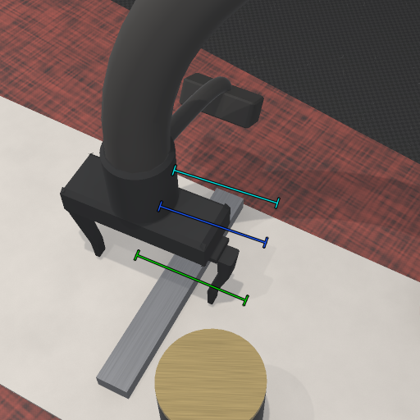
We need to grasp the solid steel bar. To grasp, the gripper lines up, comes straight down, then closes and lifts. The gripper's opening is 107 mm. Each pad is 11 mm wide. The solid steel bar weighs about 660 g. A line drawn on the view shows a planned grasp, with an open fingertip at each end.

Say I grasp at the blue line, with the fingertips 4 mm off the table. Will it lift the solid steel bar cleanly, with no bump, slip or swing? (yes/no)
no
